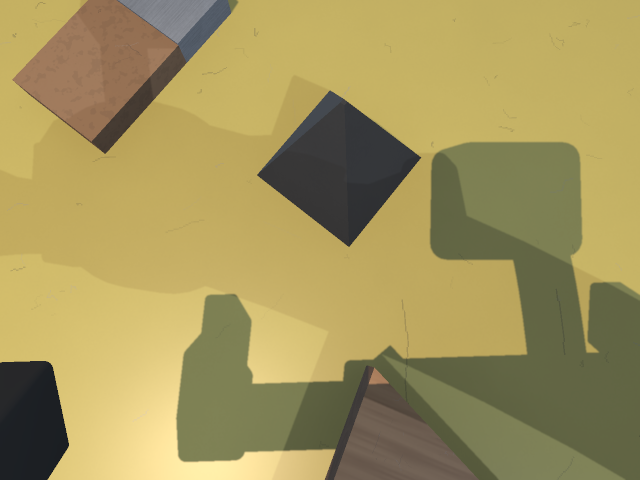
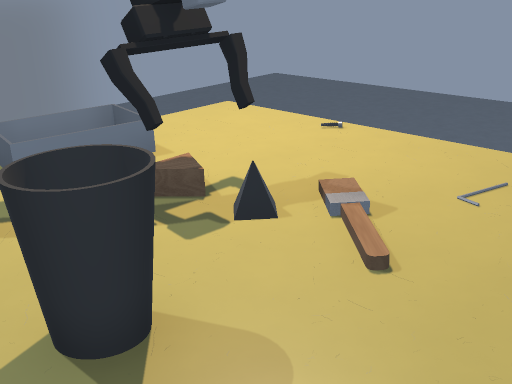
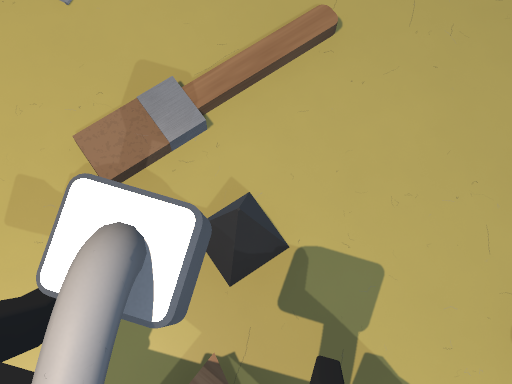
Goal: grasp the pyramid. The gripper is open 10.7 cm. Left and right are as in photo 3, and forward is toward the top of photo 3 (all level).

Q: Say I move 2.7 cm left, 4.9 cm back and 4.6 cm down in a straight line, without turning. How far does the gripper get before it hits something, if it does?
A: All the way
